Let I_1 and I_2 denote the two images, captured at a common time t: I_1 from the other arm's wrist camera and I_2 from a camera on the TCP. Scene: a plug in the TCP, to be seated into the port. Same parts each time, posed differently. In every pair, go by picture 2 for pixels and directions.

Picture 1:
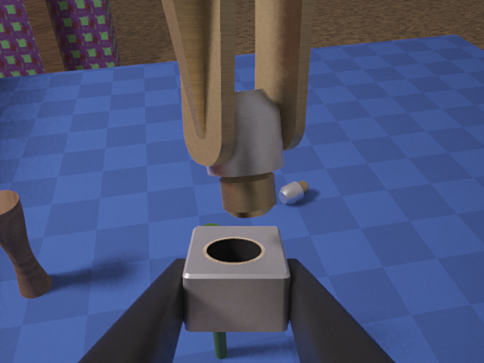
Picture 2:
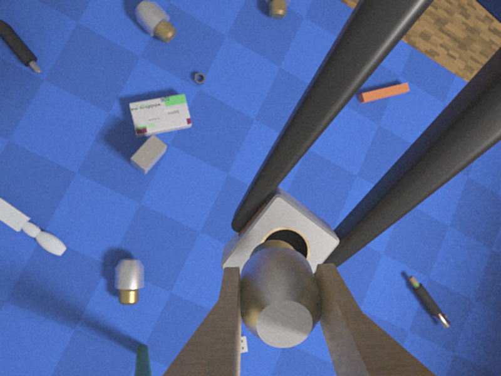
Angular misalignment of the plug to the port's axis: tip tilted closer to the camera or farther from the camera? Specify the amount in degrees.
8 degrees closer
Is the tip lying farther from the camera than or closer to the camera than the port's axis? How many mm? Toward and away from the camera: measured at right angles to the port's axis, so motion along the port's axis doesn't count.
3 mm closer
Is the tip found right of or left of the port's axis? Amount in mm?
5 mm left
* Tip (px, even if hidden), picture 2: (272, 258)
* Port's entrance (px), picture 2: (284, 251)
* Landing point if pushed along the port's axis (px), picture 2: (271, 247)

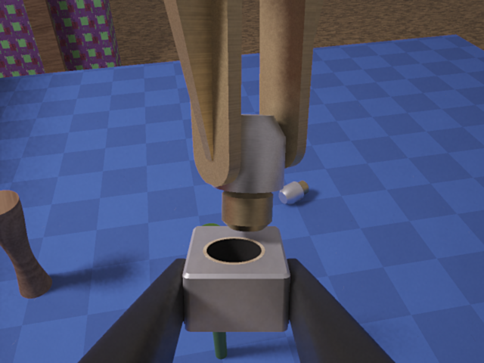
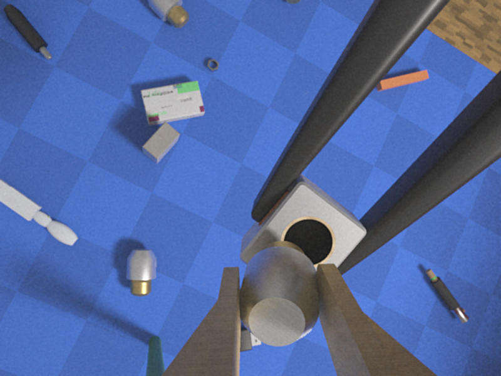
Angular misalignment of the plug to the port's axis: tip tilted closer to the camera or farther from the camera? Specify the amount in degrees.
3 degrees closer
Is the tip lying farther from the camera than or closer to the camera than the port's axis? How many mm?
3 mm farther
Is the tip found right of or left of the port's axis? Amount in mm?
10 mm left
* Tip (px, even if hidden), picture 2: (282, 260)
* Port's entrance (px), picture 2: (308, 242)
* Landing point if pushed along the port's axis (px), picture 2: (281, 256)

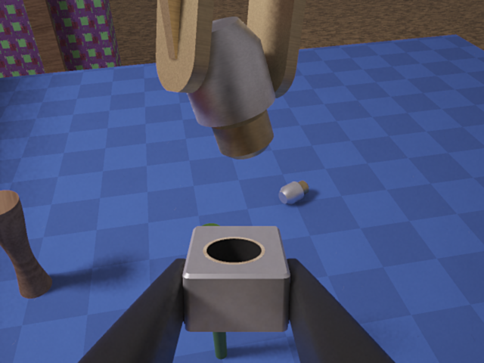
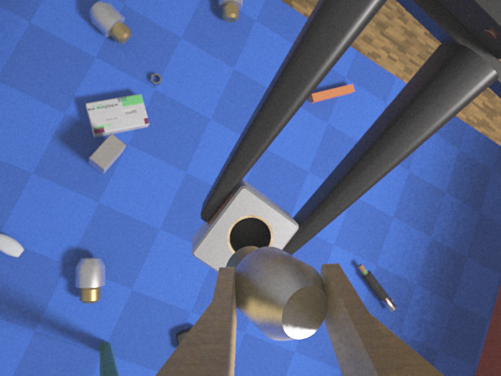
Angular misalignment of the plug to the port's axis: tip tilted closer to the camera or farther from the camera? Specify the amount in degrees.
7 degrees closer
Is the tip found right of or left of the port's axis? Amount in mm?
6 mm left
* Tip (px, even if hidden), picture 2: (243, 267)
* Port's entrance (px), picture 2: (250, 237)
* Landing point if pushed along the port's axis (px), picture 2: (235, 239)

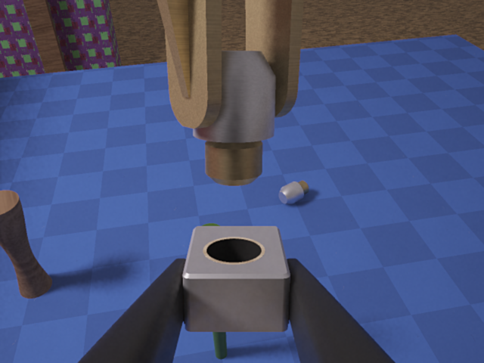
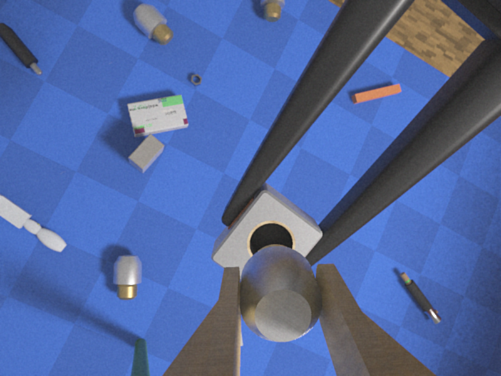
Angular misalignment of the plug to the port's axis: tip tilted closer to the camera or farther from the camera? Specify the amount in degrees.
0 degrees
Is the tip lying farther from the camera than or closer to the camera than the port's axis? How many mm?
0 mm
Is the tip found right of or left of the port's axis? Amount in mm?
0 mm
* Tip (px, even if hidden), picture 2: (274, 265)
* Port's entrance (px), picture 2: (271, 244)
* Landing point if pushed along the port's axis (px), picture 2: (271, 244)

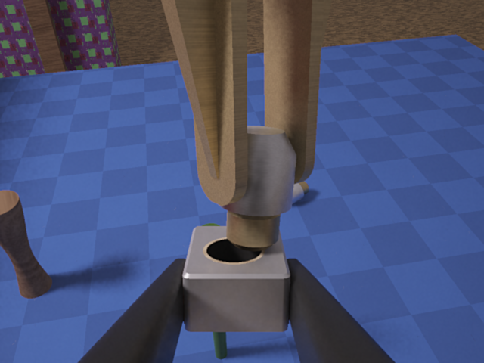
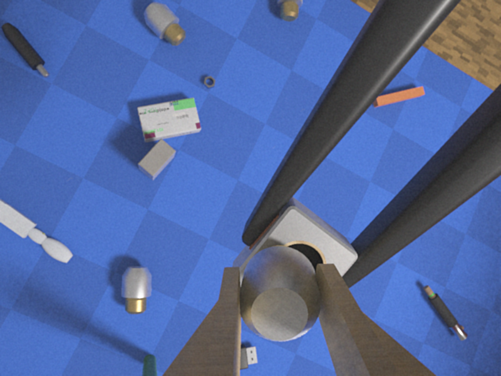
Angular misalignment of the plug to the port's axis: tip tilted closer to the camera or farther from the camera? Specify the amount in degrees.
2 degrees farther
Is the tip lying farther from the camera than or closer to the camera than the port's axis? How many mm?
2 mm closer
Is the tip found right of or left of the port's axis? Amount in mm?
7 mm left
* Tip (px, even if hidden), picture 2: (279, 266)
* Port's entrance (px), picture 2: (298, 267)
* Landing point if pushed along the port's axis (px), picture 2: (279, 265)

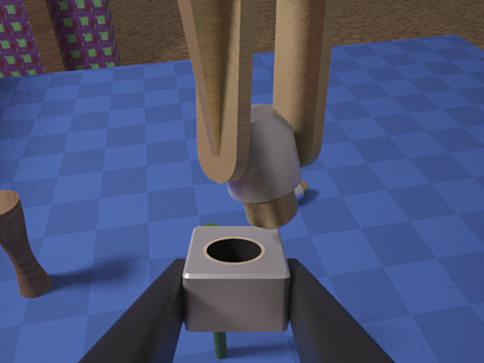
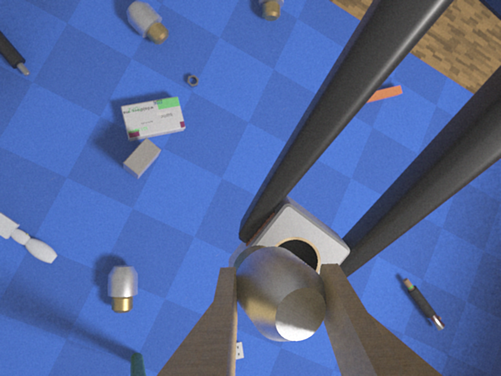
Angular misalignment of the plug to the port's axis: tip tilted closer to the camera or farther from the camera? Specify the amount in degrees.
5 degrees closer
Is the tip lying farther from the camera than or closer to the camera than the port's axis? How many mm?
5 mm closer
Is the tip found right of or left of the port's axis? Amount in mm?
15 mm left
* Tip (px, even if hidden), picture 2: (253, 266)
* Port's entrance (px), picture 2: (294, 262)
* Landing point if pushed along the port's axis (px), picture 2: (252, 258)
